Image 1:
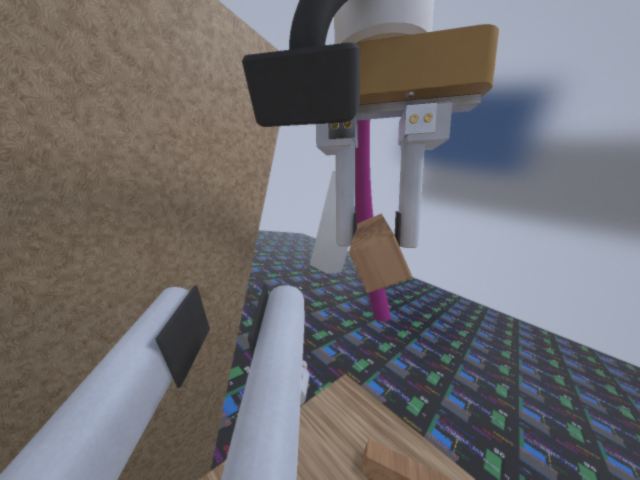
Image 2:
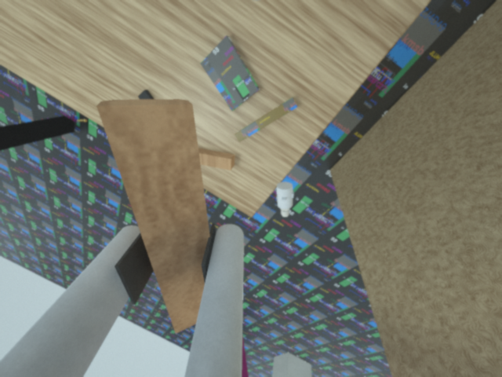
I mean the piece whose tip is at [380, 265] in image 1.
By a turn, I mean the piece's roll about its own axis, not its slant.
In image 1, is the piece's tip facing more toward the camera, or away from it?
Toward
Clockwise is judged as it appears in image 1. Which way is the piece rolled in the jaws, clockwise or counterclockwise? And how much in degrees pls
24° counterclockwise
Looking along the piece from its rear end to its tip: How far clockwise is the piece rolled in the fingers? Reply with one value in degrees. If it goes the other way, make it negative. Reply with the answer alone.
24
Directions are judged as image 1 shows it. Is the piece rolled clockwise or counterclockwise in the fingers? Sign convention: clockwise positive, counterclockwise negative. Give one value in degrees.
-24
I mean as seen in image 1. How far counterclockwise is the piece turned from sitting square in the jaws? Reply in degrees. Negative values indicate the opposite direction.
24
